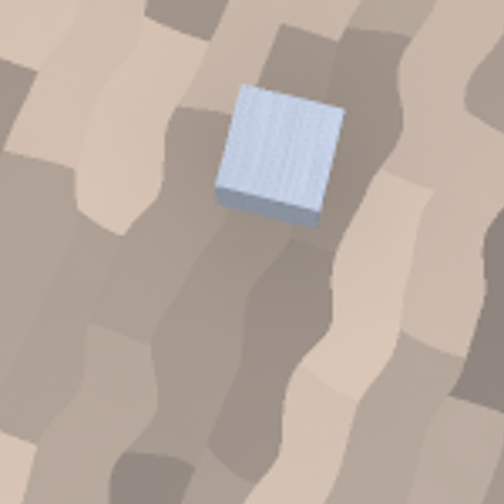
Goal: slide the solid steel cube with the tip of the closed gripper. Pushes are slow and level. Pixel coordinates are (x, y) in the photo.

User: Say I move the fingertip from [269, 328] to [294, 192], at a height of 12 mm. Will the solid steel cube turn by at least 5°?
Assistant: Yes
